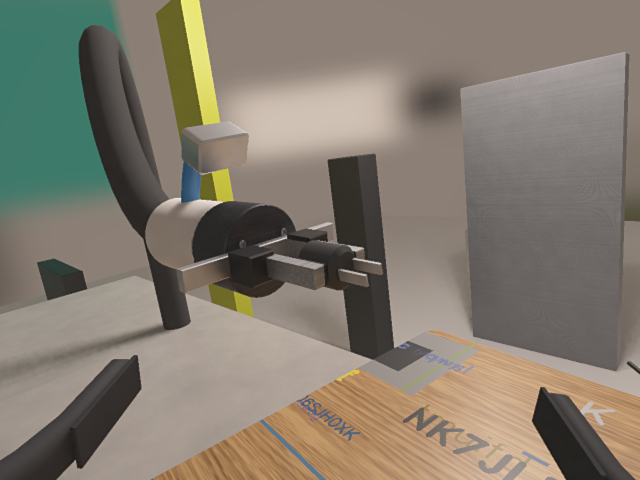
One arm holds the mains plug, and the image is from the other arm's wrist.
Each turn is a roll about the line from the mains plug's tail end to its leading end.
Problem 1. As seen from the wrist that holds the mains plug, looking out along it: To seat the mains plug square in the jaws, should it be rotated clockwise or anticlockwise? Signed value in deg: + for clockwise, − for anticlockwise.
-11
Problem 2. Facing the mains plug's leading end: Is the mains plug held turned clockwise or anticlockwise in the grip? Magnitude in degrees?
anticlockwise, 11°
